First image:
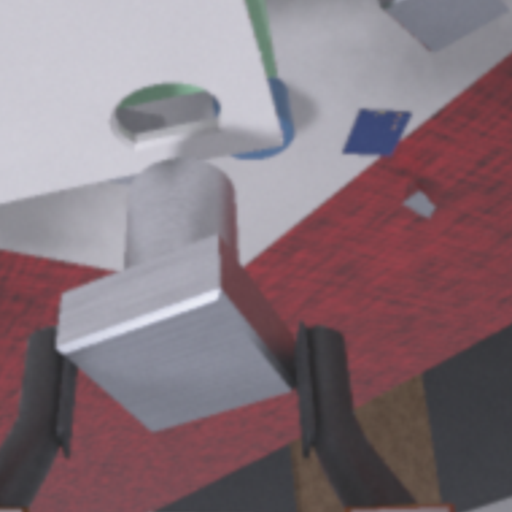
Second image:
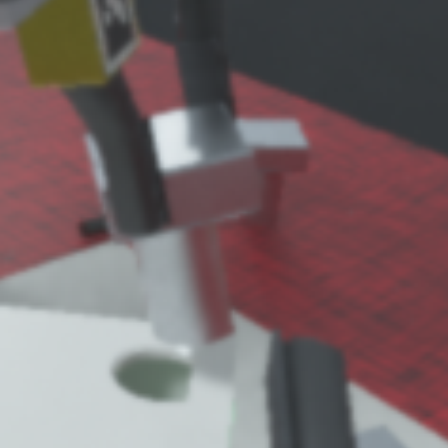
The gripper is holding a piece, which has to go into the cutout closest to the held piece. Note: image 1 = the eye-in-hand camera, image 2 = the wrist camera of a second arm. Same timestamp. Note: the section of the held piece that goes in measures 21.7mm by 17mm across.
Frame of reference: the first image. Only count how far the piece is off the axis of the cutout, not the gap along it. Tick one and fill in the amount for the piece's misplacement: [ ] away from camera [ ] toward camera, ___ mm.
Away from camera, 7.0 mm

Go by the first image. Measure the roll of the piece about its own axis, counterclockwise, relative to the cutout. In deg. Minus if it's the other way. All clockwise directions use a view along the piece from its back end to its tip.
14

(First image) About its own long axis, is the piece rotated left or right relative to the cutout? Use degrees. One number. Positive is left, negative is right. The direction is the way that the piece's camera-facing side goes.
14

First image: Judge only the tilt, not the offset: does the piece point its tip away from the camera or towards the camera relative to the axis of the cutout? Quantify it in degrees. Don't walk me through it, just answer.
14 deg away

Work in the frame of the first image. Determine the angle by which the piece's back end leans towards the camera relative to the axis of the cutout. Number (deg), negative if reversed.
14

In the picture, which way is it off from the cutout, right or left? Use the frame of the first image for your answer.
right

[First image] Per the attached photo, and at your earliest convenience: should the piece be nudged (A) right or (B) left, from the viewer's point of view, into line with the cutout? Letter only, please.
B

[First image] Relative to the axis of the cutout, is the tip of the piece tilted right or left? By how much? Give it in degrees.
3 deg right

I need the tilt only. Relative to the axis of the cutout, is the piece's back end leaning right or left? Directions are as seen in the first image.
Left
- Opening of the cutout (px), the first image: (168, 120)
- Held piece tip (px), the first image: (182, 198)
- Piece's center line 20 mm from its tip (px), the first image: (181, 272)
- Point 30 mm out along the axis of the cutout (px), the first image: (177, 249)
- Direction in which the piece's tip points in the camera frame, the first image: [0.00, -0.80, 0.60]
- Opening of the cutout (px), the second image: (163, 372)
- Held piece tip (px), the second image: (200, 320)
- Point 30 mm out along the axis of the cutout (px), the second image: (172, 254)
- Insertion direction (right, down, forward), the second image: [-0.05, 0.84, 0.54]
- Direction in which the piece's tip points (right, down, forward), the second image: [0.20, 0.84, 0.51]
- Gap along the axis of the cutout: 14.4 mm
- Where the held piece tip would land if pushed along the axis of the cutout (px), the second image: (194, 375)
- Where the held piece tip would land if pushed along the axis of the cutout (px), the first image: (178, 140)
